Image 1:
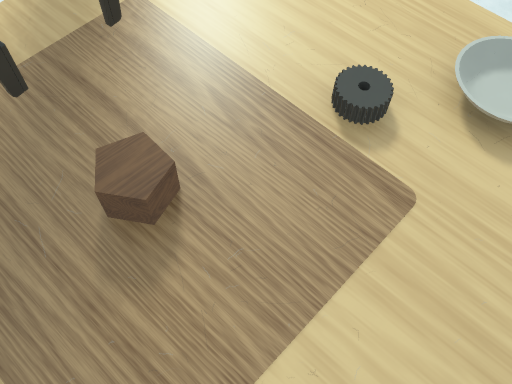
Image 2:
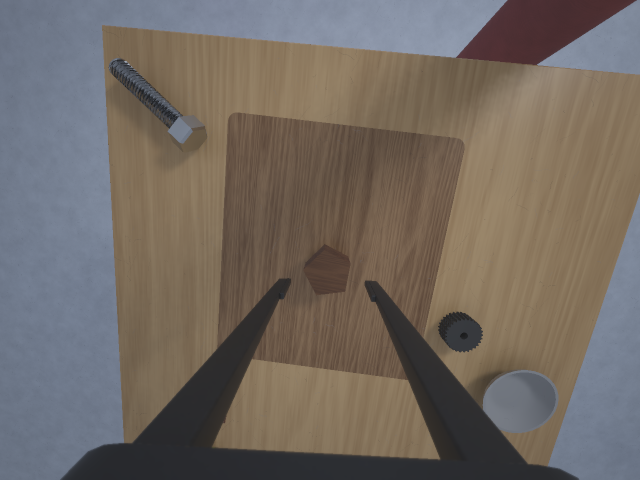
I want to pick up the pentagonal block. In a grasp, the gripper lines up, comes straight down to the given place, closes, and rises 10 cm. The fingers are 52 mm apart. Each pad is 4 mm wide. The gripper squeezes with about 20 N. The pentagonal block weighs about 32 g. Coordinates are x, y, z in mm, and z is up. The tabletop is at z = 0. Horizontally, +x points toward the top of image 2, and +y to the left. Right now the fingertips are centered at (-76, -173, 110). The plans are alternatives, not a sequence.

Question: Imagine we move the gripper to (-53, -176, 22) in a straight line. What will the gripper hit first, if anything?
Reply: Nothing

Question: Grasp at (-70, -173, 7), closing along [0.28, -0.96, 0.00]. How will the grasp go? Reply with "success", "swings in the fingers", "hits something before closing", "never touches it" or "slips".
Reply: slips

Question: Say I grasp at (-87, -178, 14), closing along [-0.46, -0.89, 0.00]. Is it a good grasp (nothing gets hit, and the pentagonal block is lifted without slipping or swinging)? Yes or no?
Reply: Yes
